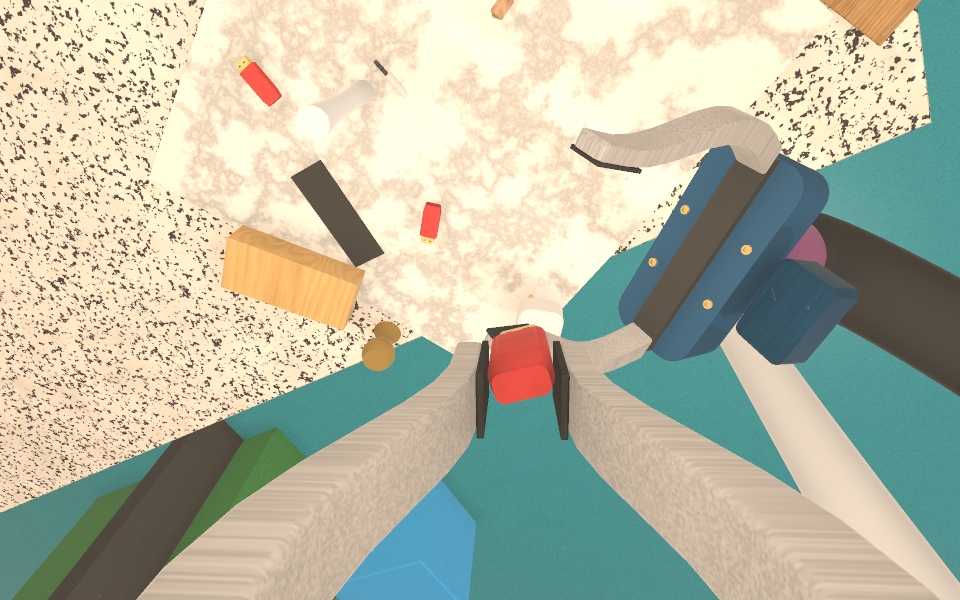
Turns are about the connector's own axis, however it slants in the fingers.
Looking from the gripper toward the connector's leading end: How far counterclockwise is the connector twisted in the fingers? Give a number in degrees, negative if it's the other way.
15
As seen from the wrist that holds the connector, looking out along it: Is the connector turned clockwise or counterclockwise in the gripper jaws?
counterclockwise
